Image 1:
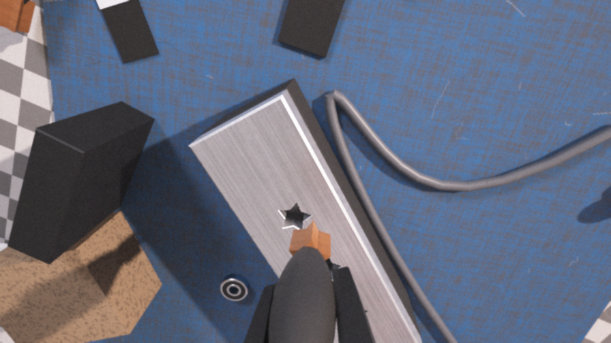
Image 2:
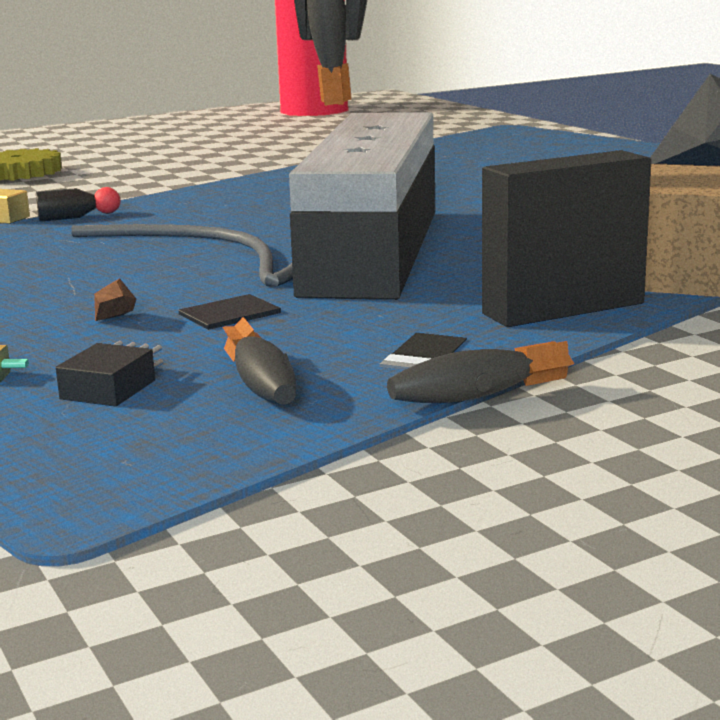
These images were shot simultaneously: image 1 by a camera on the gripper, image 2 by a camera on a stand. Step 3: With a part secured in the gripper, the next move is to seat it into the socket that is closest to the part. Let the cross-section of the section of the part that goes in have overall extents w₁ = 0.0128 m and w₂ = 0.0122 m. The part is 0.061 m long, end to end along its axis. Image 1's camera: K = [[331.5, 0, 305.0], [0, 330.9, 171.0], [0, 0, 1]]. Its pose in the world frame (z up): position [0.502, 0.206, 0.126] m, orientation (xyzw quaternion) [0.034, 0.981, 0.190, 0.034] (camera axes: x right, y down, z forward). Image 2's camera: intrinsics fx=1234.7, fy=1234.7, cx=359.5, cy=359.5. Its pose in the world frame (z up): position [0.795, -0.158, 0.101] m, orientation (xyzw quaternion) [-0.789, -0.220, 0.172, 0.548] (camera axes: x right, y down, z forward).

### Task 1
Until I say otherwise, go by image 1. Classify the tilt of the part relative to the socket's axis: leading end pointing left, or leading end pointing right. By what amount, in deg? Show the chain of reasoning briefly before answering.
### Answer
Leading end at (311, 236)
30 mm back along its center line: (305, 289)
If it were straight, that would be at (306, 300)
The difference has a component of 2.4 px left
At about 3.84 px/mm, that's 2.4 / 3.84 = 0.6 mm
Its tail end leans asin(0.6 / 30) = 1° that way, so its leading end points right
=> Right, 1 degree

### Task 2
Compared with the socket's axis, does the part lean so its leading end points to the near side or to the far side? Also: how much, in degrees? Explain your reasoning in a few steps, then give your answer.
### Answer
Leading end at (311, 236)
30 mm back along its center line: (305, 289)
If it were straight, that would be at (306, 300)
The difference has a component of 10.0 px to the near side
At about 3.01 px/mm, that's 10.0 / 3.01 = 3.3 mm
Its tail end leans asin(3.3 / 30) = 6° that way, so its leading end points to the far side
=> Far side, 6 degrees

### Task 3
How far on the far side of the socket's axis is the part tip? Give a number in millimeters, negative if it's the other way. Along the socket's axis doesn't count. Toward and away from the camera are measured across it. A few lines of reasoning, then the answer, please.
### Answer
Image 1: leading end at (311, 236), socket at (294, 217)
Image 2: leading end at (335, 101), socket at (357, 149)
Let g be the gap along the axis, d the offset away from image 1's camera, and s the offset to the right in image 1
s ≈ 7.1 mm
In image 1 it looks 5.5 mm out along the axis: 0.51 g + 0.86 d - 0.04 s = 5.5
In image 2 it looks 19.8 mm out along the axis: 0.98 g + 0.13 d + 0.12 s = 19.8
Solving: g = 20.0 mm, d = -5.1 mm
=> -5.1
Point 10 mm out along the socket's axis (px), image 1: (292, 231)
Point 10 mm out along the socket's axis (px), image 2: (357, 125)
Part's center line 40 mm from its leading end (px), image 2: (325, 2)
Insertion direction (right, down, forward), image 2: [0.03, 0.94, 0.34]
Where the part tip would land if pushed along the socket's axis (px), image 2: (337, 149)
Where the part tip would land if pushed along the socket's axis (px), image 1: (313, 209)

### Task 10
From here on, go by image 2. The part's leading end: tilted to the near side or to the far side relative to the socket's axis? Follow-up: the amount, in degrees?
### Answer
Far side, 5 degrees

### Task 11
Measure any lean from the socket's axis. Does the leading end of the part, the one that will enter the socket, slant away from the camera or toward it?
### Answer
away

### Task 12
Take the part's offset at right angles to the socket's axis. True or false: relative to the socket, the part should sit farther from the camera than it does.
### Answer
False

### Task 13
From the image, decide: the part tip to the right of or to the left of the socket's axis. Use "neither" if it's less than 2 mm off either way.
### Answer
Left

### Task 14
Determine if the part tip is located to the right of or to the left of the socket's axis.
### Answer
Left
